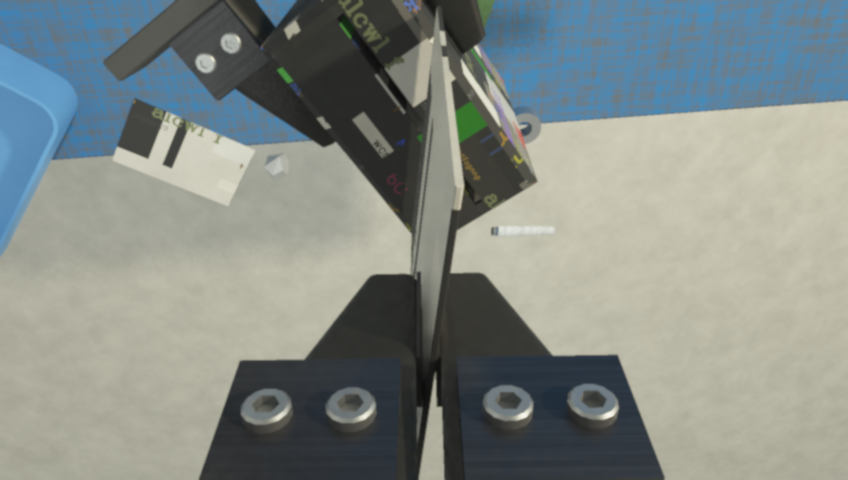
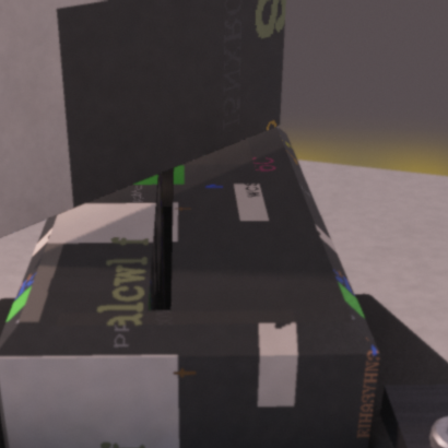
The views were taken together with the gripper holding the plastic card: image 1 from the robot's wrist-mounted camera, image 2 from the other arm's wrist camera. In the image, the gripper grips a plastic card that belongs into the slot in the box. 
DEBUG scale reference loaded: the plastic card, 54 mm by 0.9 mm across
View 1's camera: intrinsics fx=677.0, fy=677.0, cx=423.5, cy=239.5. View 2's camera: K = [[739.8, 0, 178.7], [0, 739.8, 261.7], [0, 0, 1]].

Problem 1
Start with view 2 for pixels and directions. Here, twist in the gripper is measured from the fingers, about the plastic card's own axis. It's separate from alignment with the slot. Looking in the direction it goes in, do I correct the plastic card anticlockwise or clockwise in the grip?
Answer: anticlockwise
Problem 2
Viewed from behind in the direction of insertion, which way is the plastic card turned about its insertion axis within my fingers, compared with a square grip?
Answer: Clockwise
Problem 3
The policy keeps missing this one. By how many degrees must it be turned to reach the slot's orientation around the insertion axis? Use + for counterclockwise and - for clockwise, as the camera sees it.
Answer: 41°
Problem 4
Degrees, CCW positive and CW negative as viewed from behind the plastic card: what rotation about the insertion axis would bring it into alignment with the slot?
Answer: 41°
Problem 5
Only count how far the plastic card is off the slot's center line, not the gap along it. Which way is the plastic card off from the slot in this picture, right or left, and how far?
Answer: Left, 0.9 mm
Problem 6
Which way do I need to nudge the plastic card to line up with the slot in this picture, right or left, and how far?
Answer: Right, 0.9 mm
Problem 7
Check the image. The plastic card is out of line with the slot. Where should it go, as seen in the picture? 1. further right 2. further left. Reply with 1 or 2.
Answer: 1
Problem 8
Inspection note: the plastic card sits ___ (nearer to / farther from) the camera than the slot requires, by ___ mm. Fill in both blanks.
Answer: Farther from, 2.9 mm
